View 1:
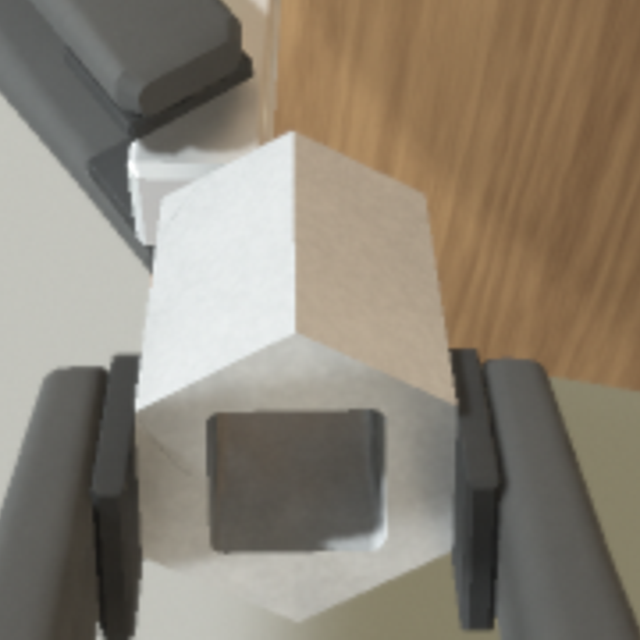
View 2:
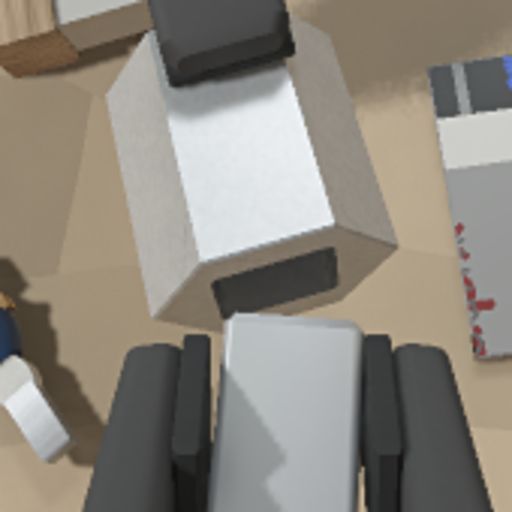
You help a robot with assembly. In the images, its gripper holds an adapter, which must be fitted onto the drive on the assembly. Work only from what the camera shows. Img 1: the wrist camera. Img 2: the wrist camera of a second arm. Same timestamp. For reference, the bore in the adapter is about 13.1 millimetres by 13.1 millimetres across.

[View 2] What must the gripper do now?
Swing the adapter's rear end 19 degrees to the right and 5 degrees nearer to the camera, pivoting on its leading end. Move the adapter 2.4 mm to the right and 9.7 mm nearer to the camera. Then push it straight on.
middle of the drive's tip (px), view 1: (197, 214)
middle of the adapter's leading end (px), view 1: (294, 258)
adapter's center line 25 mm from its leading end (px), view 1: (296, 467)
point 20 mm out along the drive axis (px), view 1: (176, 414)
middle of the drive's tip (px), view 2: (297, 330)
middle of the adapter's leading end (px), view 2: (277, 284)
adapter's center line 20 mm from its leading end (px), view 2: (231, 114)
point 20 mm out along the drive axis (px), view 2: (311, 130)
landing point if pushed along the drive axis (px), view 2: (271, 351)
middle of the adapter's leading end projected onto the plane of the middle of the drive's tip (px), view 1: (297, 195)
